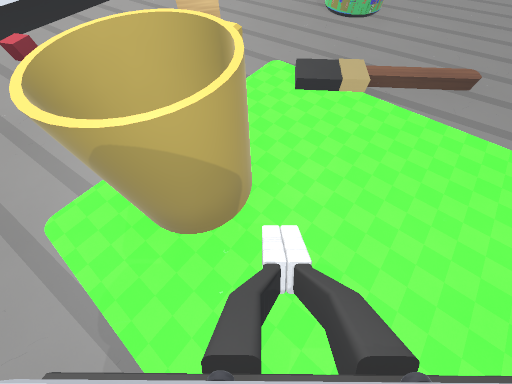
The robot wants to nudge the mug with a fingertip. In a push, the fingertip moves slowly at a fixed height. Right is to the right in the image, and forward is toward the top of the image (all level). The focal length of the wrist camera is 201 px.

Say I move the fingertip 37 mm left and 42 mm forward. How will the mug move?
It slides along with almost no turn.
